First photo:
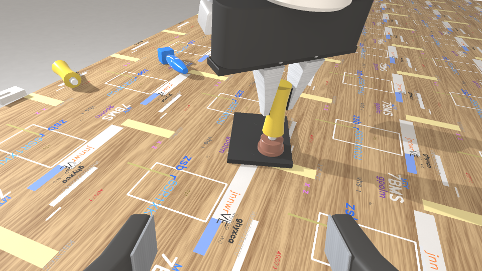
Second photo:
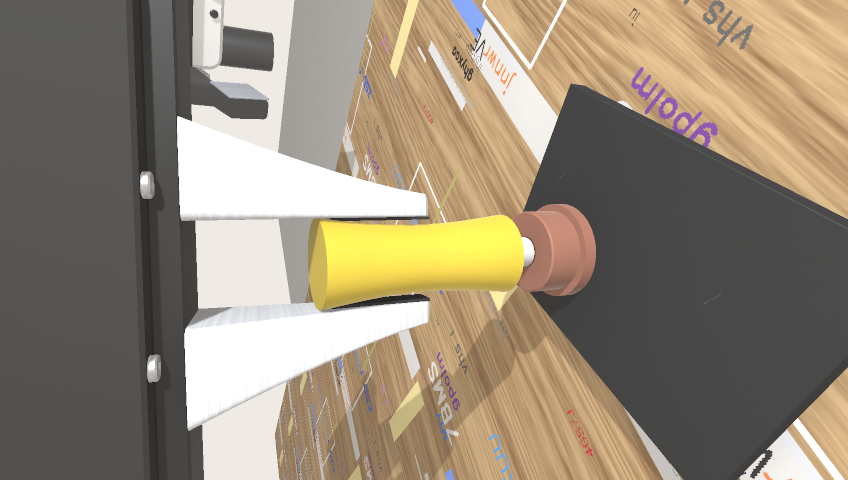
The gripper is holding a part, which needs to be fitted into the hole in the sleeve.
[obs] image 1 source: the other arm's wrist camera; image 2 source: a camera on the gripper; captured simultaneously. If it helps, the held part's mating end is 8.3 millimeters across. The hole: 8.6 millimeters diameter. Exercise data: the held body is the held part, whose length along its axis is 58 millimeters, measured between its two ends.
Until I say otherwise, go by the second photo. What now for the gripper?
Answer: It's lined up and straight, so push it straight in.
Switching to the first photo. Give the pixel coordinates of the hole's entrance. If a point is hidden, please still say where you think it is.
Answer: (272, 138)
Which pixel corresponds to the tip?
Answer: (272, 137)
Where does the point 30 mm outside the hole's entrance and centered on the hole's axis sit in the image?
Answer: (276, 112)
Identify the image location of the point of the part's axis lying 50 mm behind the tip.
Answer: (278, 92)
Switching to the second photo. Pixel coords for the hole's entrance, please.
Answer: (525, 251)
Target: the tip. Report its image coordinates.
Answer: (525, 251)
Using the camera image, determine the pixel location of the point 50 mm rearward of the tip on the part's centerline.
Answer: (351, 262)
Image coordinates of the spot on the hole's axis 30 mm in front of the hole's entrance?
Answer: (429, 257)
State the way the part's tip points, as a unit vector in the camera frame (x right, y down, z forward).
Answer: [0.90, -0.03, 0.43]
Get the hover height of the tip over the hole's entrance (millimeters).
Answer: 0 mm
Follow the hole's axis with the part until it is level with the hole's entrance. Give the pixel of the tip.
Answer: (525, 251)
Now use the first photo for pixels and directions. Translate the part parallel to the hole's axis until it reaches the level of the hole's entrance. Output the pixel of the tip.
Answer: (272, 138)
